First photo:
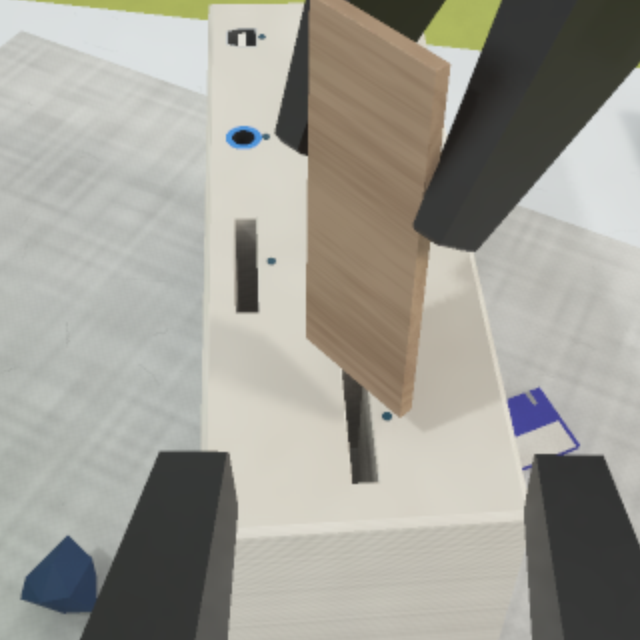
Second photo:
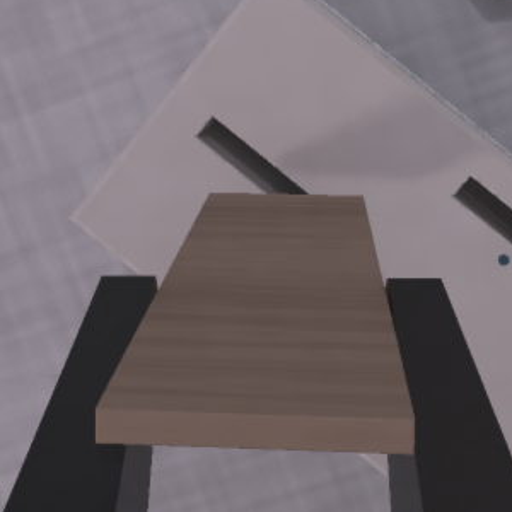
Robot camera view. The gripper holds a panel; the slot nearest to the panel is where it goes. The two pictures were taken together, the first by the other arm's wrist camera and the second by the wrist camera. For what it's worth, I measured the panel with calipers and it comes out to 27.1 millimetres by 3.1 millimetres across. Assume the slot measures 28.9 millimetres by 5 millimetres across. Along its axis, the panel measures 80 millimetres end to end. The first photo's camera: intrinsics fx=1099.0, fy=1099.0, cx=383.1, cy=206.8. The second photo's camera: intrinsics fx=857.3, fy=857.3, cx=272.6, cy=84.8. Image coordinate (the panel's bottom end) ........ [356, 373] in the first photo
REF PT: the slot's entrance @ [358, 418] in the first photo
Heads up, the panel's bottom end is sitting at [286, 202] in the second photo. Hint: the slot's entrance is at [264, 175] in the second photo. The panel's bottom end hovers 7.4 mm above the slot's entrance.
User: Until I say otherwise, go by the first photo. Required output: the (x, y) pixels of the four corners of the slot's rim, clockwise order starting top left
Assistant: [340, 361], [364, 360], [378, 481], [352, 482]
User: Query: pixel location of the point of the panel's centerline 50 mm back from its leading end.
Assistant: [368, 178]
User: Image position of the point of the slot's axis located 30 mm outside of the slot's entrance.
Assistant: [366, 319]
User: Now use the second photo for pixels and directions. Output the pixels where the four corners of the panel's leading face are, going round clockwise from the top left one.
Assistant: [209, 192], [363, 195], [362, 212], [209, 209]
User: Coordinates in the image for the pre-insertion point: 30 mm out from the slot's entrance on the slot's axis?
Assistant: [246, 213]
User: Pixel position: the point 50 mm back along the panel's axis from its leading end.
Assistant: [271, 305]
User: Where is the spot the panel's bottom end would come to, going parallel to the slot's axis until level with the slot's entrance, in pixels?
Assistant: [288, 193]
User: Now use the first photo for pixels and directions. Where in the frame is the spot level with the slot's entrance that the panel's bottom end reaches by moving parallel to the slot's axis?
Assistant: [355, 395]
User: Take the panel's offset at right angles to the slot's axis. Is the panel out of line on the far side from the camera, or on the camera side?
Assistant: On the far side from the camera, 5.4 mm.
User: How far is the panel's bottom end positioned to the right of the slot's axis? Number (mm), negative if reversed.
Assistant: -1.0
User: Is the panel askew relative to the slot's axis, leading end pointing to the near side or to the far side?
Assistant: near side
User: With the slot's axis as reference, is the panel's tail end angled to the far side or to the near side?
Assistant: far side
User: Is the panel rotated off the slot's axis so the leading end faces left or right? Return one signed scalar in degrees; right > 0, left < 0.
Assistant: 0
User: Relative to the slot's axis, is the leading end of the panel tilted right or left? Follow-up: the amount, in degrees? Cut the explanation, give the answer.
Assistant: 0 degrees
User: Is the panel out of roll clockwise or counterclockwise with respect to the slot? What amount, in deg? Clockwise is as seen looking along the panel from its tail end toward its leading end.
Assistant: counterclockwise, 38 degrees
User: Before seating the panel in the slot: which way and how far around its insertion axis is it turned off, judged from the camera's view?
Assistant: counterclockwise 38°
